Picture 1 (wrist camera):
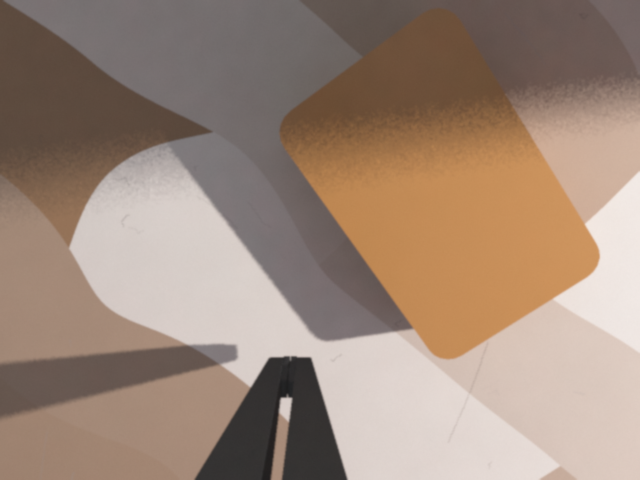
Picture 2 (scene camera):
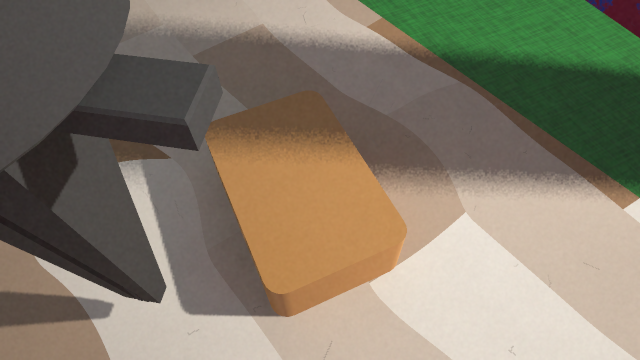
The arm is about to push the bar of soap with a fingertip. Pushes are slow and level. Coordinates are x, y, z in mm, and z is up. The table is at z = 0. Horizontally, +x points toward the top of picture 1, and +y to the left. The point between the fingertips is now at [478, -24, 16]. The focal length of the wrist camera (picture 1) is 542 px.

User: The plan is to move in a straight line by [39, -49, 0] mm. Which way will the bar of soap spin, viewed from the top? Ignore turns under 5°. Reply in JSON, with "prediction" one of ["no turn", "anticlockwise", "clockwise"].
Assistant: {"prediction": "anticlockwise"}
